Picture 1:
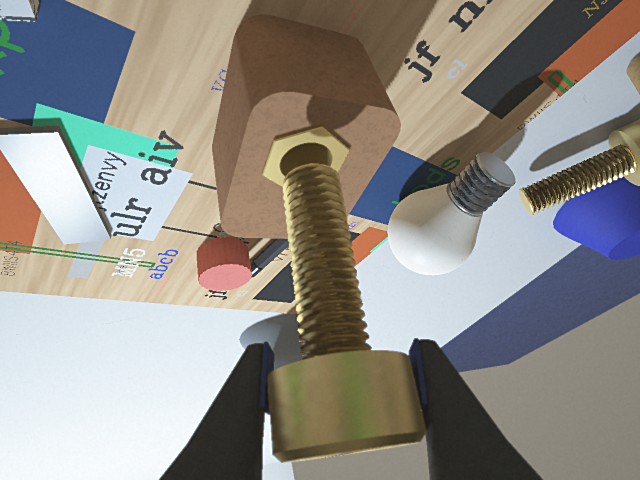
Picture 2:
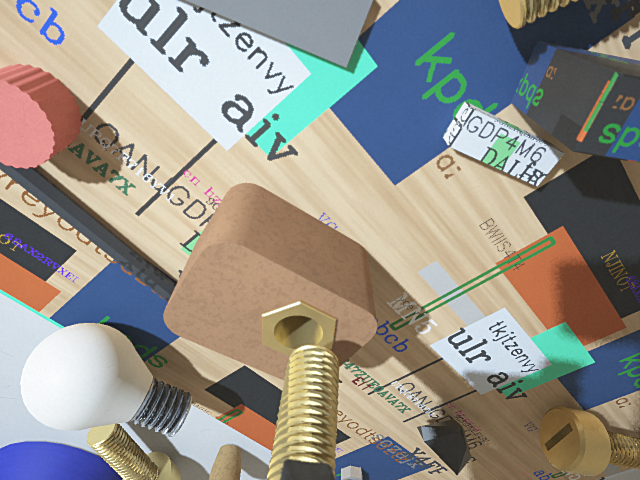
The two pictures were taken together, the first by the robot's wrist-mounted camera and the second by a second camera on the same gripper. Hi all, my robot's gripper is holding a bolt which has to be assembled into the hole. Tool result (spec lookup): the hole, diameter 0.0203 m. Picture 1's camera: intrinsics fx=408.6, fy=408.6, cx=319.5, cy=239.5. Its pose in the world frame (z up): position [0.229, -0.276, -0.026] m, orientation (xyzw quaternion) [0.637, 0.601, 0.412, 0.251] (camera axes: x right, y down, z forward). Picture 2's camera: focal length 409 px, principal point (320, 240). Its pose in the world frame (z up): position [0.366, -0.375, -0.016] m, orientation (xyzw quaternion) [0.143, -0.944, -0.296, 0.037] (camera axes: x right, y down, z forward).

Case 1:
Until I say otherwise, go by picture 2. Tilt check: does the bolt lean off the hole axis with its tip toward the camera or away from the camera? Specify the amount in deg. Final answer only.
6.2° away
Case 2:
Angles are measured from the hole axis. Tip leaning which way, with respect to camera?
Away from the camera.
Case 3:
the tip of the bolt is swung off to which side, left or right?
right
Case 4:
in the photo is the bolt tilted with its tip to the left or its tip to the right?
right
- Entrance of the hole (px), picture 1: (306, 163)
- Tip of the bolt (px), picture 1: (311, 180)
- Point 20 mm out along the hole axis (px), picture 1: (318, 204)
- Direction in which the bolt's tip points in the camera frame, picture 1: [-0.13, -0.87, 0.48]
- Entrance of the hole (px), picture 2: (298, 333)
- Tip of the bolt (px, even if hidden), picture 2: (313, 362)
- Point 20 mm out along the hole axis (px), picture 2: (295, 373)
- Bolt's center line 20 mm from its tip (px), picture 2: (309, 406)
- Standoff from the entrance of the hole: 14.7 mm
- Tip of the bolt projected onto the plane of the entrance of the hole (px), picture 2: (314, 333)
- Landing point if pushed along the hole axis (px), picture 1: (302, 150)
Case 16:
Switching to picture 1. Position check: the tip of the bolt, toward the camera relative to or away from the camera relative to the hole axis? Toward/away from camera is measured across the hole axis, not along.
Toward
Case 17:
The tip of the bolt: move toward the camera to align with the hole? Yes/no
No
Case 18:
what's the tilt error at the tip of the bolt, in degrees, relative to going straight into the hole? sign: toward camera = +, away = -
+3.4°
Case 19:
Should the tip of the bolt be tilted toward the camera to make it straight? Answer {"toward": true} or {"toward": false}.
{"toward": false}
